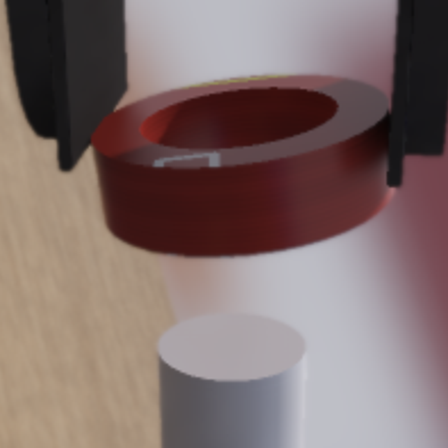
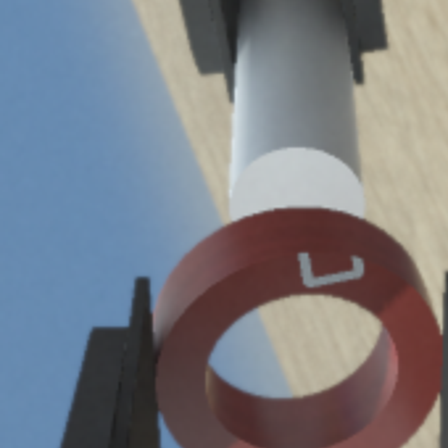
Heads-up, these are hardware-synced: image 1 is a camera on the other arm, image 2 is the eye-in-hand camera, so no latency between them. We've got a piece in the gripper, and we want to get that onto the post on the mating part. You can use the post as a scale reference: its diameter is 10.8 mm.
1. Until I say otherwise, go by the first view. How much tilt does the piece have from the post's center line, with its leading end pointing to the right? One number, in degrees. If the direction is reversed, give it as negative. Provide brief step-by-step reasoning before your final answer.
Leading end at [248, 202]
10 mm back along its center line: [232, 64]
If it were straight, that would be at [249, 64]
The difference has a component of 17.0 px to the left
At about 14.6 px/mm, that's 17.0 / 14.6 = 1.2 mm
Its back end leans asin(1.2 / 10) = 7° that way, so its leading end points to the right
So: 7

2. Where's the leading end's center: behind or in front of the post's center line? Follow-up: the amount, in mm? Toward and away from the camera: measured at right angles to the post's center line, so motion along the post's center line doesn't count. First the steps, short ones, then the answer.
The first view: leading end at [248, 202], post at [231, 345]
The second view: leading end at [291, 323], post at [297, 206]
Let g be the gap along the axis, d the offset away from the first view's camera, and s the offset to the right in the first view
s ≈ 1.2 mm
In the first view it looks 10.2 mm out along the axis: 0.89 g + 0.45 d = 10.2
In the second view it looks 8.7 mm out along the axis: 0.53 g + 0.84 d + 0.11 s = 8.7
Solving: g = 9.3 mm, d = 4.4 mm
So: Behind, 4.4 mm

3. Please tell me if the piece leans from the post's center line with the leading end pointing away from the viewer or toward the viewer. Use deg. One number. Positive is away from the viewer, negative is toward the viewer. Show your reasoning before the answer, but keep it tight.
If it were straight, the piece would be seen about 69° from end-on
It's seen about 70° from end-on
Its back end leans 70 - 69 = 1° away from the viewer, so its leading end points toward the viewer
So: -1
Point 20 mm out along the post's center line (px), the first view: [231, 70]
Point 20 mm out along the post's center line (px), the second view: [300, 363]
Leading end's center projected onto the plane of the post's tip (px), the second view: [290, 254]
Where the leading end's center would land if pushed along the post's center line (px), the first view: [248, 318]

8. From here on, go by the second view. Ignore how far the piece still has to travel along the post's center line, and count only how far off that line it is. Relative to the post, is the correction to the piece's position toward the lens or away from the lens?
Toward the lens
